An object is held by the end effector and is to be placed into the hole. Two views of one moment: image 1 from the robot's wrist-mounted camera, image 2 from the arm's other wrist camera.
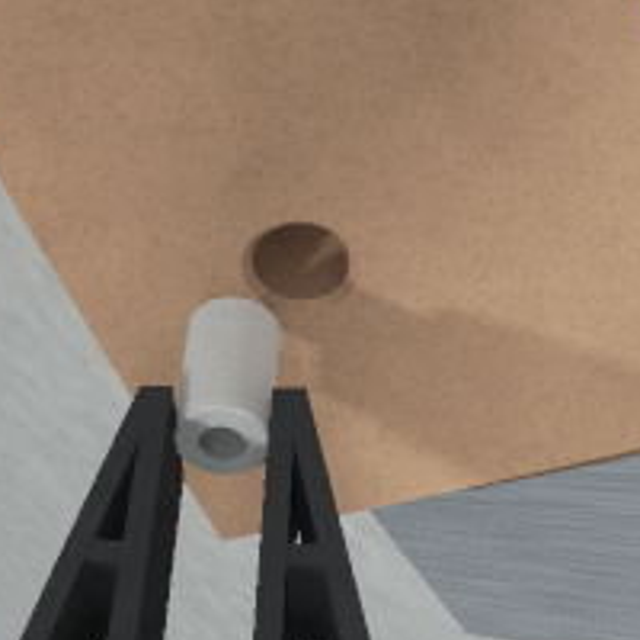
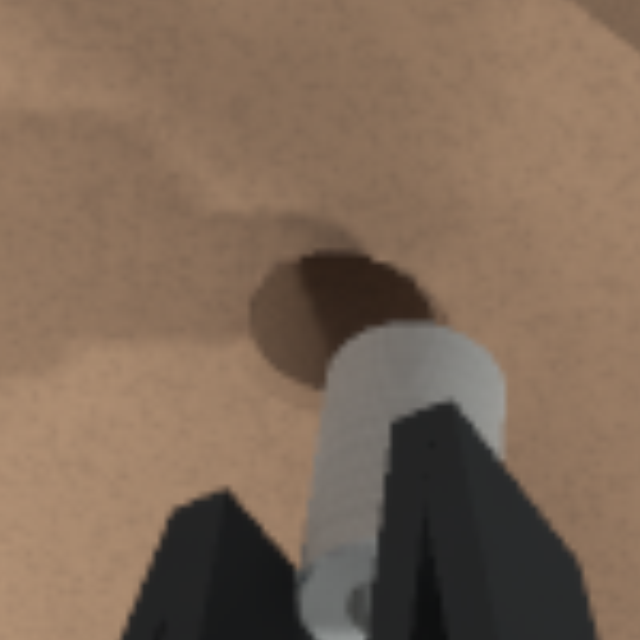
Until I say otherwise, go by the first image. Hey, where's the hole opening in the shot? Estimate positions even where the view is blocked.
(300, 268)
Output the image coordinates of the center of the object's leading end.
(234, 332)
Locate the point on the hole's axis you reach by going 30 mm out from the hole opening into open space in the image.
(290, 428)
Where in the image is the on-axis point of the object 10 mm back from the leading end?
(228, 386)
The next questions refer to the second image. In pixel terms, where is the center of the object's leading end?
(415, 390)
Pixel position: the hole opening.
(339, 336)
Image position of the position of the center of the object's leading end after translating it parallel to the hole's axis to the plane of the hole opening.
(427, 279)
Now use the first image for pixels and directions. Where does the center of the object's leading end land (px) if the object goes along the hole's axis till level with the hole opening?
(240, 277)
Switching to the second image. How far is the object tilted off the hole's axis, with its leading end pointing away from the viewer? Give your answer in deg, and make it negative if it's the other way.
0
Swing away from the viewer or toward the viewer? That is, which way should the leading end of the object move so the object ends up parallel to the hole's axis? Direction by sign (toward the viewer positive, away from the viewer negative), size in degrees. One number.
0
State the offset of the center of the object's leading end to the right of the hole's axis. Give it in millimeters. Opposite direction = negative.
5.6
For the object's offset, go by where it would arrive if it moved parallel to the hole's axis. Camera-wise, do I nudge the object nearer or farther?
farther
